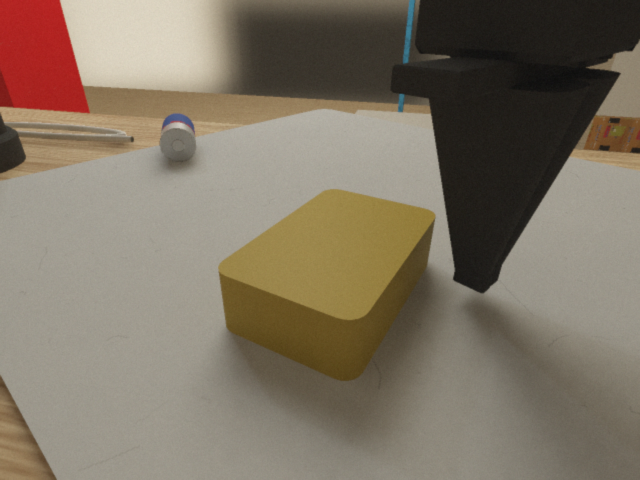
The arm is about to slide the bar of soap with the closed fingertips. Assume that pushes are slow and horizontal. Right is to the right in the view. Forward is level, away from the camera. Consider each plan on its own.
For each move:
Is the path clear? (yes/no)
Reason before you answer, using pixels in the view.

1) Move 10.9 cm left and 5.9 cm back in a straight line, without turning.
Path of the gripper's tip: [475, 280] to [154, 401]
Height above the table: 0.7 cm to 0.7 cm
After 2.2 cm, a finger hits the bar of soap at [404, 259].
Answer: no

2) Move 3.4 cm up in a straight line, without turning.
Path of the gripper's tip: [475, 280] to [494, 204]
Height above the table: 0.7 cm to 4.1 cm
Nothing is in the way.
Answer: yes

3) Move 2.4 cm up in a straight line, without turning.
Path of the gripper's tip: [475, 280] to [488, 227]
Height above the table: 0.7 cm to 3.2 cm
Nothing is in the way.
Answer: yes

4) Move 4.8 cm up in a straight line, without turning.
Path of the gripper's tip: [475, 280] to [503, 167]
Height above the table: 0.7 cm to 5.5 cm
Nothing is in the way.
Answer: yes
